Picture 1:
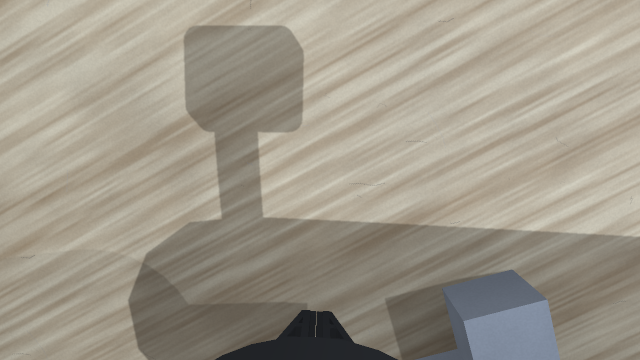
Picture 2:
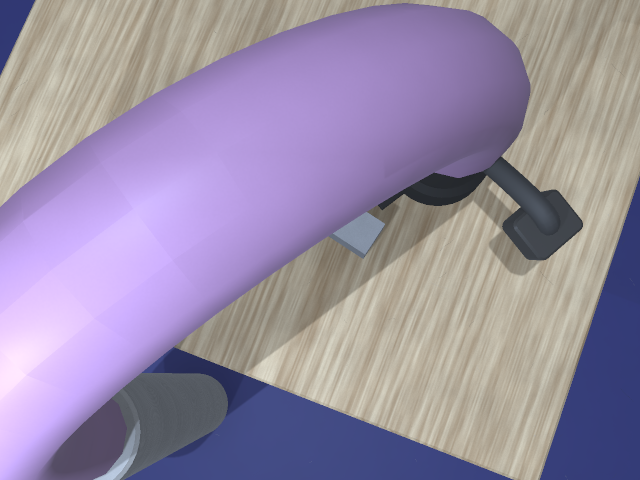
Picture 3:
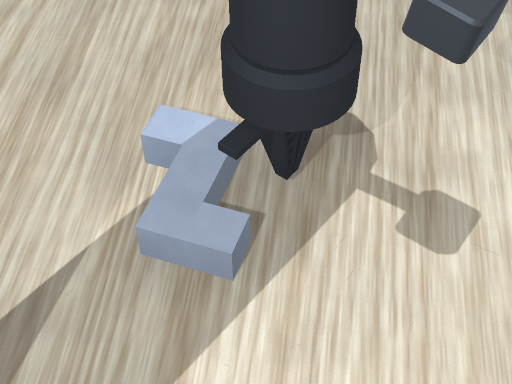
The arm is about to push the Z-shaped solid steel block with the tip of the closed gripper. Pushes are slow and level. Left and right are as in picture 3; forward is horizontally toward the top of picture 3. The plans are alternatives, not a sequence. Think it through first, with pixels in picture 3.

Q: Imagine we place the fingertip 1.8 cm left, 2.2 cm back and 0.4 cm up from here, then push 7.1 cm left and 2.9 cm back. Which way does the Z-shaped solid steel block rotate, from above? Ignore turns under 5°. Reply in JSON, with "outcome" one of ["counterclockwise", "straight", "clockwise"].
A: Center of mass: (193, 186)
Path: (256, 194) to (127, 235)
Looking along the push, its line passes 2.1 cm left of the center of mass.
Pushing on the left turns it clockwise.
Answer: {"outcome": "clockwise"}

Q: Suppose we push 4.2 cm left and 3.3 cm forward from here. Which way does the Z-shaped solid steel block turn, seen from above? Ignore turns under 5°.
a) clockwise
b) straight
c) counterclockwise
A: Center of mass: (193, 186)
Path: (286, 171) to (218, 133)
Looking along the push, its line passes 4.5 cm right of the center of mass.
Pushing on the right turns it counterclockwise.
Answer: c
